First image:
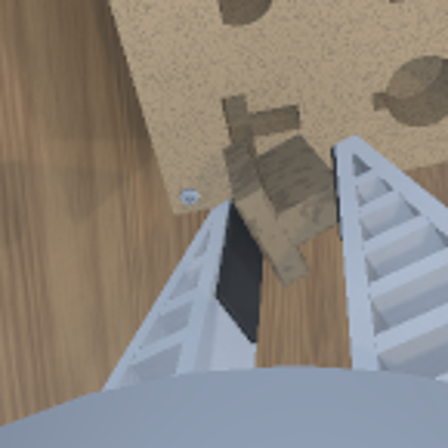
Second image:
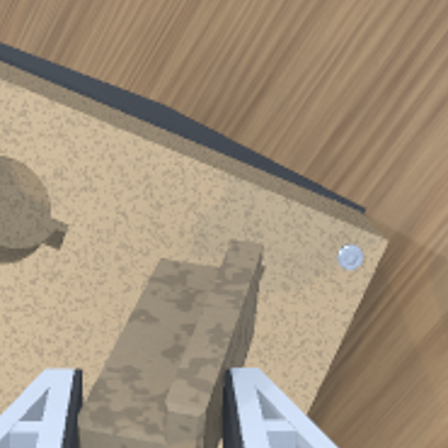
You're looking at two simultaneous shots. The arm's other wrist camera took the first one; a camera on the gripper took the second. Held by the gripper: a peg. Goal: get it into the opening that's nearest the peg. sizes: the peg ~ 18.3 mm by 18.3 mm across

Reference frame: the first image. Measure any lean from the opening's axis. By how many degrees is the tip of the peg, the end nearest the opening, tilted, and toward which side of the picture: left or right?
3.8° to the left
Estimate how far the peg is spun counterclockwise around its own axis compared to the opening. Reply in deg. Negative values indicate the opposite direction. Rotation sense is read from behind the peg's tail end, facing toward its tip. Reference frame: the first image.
16.8
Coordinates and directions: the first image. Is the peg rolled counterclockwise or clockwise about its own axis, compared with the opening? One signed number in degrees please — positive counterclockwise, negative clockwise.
16.8
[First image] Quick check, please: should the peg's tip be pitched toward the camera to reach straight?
Yes
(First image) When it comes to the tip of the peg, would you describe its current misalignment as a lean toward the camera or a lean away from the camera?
Away
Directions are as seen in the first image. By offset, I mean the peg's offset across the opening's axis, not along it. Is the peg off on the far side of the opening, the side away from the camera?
Yes
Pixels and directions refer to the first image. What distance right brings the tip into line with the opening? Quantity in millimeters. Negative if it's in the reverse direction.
-0.4
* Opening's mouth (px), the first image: (263, 123)
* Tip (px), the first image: (273, 162)
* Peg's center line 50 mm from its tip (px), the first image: (303, 220)
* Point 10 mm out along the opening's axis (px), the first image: (267, 143)
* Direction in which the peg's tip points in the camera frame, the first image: [-0.14, -0.22, 0.97]
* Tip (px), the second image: (209, 280)
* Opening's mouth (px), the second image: (202, 293)
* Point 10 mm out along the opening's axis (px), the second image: (201, 305)
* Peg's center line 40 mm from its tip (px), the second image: (156, 406)
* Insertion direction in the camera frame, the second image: [0.05, -0.32, 0.95]
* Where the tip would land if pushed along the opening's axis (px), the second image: (210, 268)
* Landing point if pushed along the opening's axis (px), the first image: (268, 139)
